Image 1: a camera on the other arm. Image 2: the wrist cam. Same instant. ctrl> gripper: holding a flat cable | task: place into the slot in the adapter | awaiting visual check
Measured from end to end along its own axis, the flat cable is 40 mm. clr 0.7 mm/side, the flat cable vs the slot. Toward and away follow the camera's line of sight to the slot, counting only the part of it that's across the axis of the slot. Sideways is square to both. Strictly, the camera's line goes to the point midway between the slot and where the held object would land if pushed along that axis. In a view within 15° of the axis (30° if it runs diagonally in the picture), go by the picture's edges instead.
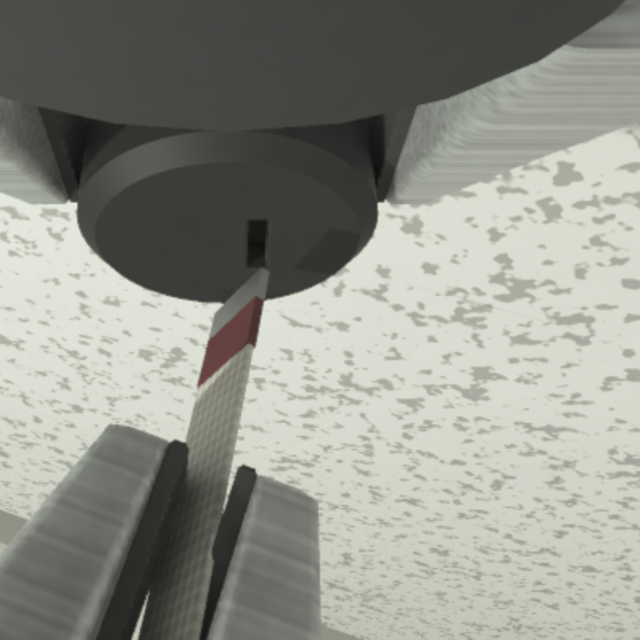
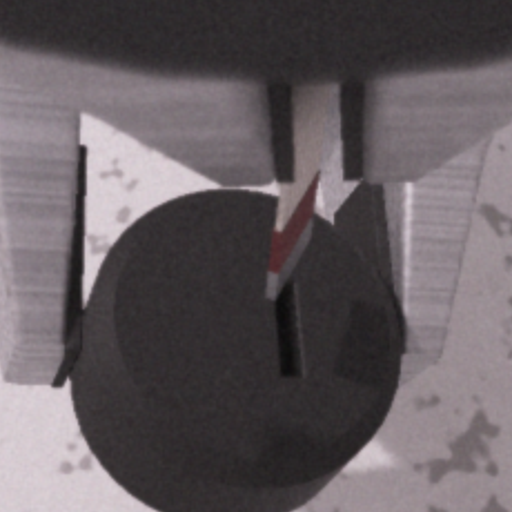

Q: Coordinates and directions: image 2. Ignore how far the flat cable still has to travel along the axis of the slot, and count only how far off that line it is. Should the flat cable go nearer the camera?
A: Yes
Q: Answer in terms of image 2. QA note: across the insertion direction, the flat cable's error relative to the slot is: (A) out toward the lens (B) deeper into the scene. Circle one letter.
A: B
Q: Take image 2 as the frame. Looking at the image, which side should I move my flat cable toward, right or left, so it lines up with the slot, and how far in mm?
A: Right, 3.5 mm
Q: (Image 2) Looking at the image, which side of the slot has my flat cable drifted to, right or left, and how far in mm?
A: Left, 3.5 mm
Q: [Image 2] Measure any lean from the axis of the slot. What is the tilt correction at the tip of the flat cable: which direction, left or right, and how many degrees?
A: Left, 16°
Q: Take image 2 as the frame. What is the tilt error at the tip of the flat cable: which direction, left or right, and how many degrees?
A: Right, 16°
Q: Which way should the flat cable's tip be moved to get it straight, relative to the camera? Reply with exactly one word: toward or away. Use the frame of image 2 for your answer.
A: away
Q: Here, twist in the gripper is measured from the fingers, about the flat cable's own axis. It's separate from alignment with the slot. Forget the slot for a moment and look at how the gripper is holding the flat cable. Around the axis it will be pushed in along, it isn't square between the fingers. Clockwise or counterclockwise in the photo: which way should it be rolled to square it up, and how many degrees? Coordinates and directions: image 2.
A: counterclockwise, 23 degrees
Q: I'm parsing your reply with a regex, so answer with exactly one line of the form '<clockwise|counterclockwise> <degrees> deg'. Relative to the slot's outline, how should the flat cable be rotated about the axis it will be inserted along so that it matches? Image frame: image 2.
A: counterclockwise 31 deg
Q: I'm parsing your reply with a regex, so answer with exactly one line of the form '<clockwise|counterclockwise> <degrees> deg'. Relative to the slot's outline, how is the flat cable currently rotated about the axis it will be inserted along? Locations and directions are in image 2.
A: clockwise 31 deg
